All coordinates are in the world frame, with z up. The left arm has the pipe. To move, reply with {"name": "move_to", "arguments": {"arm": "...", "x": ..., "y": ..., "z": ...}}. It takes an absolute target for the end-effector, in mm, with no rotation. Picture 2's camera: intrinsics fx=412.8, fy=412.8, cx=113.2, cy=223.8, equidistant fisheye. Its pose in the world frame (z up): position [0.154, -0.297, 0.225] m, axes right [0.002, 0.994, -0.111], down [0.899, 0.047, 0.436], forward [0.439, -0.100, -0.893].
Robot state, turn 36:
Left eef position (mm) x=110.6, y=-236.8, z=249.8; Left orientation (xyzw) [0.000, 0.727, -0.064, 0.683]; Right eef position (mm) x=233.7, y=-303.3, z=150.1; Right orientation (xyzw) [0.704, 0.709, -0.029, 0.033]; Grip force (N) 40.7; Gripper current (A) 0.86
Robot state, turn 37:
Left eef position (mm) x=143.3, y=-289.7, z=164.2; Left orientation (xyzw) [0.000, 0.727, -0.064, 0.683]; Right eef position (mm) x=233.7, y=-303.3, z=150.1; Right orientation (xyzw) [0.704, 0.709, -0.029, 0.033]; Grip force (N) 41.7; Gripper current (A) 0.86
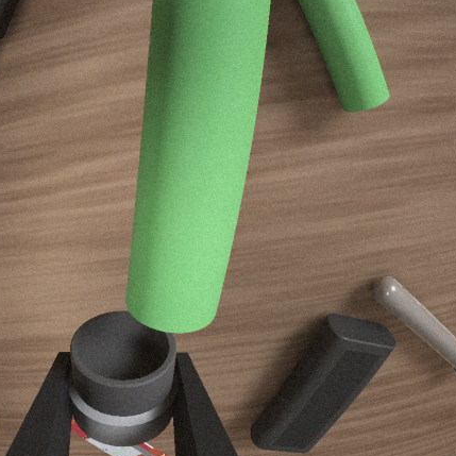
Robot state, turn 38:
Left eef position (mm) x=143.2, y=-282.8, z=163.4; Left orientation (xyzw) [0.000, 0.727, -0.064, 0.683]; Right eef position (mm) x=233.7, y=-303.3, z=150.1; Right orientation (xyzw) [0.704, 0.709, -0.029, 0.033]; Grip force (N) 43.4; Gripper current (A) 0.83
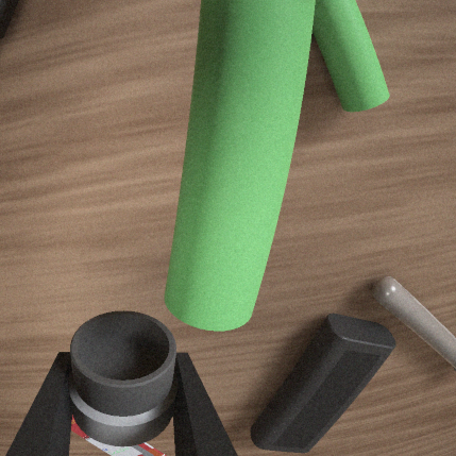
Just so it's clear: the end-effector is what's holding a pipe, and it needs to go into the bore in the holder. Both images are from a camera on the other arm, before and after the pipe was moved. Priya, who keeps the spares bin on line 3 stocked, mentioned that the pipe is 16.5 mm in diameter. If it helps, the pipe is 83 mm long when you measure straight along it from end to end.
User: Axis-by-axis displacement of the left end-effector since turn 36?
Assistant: x=32.6, y=-46.0, z=-86.4
